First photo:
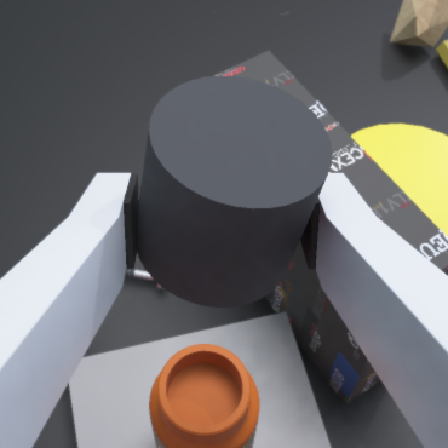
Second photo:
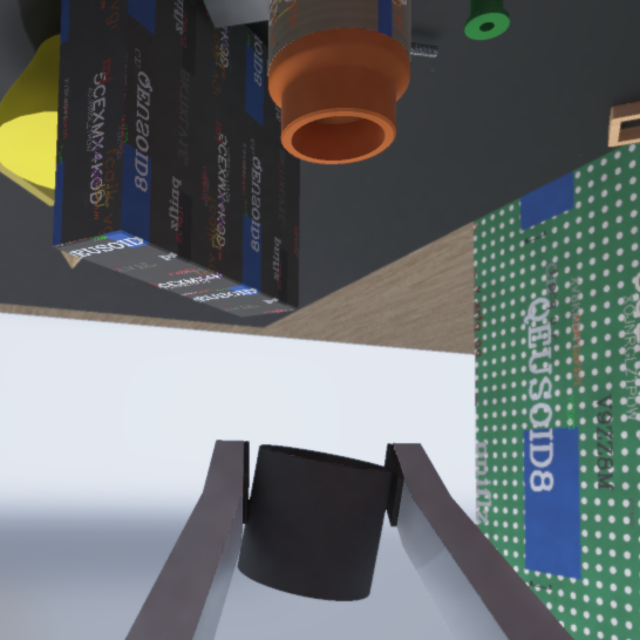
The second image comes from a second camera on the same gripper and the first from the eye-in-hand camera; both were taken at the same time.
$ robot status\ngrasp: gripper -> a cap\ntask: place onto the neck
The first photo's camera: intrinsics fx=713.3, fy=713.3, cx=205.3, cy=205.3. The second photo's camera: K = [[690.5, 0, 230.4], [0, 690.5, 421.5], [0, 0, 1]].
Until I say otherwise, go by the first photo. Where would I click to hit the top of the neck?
(204, 387)
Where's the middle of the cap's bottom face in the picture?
(213, 240)
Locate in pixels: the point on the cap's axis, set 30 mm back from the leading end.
(241, 140)
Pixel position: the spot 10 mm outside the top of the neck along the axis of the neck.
(204, 375)
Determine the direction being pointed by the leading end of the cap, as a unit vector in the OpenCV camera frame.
[-0.16, 0.64, 0.75]
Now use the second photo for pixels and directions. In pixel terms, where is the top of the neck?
(337, 139)
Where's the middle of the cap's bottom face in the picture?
(325, 456)
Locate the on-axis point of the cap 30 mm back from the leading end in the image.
(303, 574)
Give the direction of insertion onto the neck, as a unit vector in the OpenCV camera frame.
[0.02, -1.00, 0.07]
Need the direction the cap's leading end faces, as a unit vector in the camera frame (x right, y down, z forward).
[0.17, -0.98, -0.05]
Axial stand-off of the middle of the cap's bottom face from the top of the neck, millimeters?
79.5 mm
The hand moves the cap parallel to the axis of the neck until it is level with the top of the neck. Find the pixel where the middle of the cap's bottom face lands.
(327, 147)
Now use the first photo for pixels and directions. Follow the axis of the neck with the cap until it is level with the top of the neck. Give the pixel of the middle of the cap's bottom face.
(210, 374)
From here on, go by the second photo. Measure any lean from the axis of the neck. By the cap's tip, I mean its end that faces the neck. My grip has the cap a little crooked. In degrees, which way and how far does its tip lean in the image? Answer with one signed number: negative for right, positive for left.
-10°
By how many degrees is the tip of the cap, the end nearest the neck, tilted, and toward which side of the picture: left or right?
10° to the right
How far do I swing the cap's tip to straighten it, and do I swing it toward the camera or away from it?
6°, away from the camera
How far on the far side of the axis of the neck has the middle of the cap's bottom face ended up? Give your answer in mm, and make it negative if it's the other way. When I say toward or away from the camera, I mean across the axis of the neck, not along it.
3.7
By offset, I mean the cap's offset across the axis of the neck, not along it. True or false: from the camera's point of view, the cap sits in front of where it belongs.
False
